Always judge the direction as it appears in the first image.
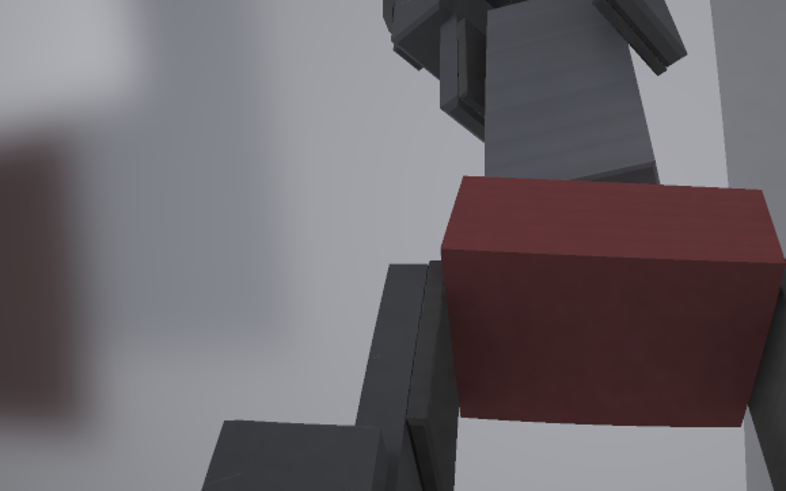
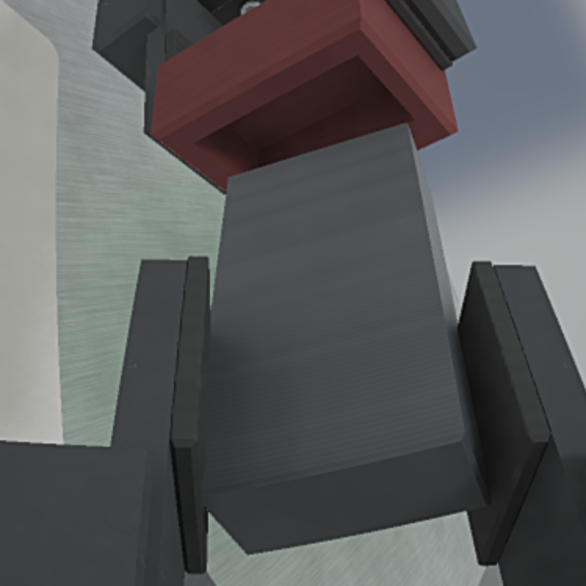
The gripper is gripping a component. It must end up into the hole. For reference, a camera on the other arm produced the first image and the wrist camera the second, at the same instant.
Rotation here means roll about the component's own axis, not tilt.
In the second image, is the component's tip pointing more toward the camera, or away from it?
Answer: away
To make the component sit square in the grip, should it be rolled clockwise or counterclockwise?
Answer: counterclockwise
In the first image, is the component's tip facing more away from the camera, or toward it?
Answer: toward
